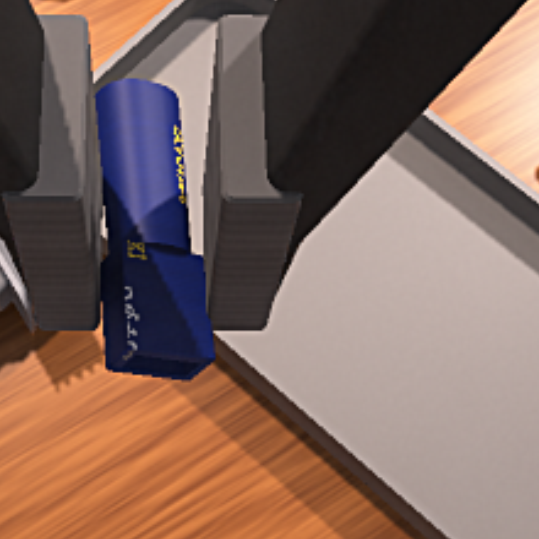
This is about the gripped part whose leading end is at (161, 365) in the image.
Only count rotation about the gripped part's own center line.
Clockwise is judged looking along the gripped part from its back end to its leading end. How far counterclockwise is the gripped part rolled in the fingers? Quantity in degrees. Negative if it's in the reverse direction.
27
